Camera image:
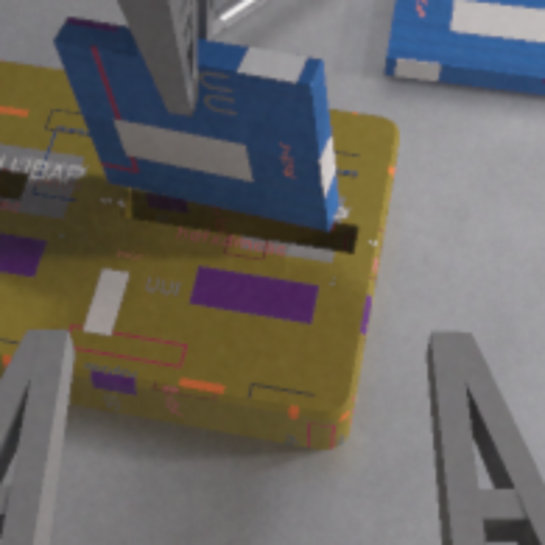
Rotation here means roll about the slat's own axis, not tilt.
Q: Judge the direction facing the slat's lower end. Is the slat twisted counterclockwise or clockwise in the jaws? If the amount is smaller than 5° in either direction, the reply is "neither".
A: counterclockwise
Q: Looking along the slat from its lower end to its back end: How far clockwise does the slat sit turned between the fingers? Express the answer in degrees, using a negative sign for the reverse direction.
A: -8
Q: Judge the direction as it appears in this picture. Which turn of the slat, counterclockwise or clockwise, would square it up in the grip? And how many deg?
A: 8° counterclockwise
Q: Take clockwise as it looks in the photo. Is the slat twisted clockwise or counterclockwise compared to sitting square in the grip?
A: clockwise
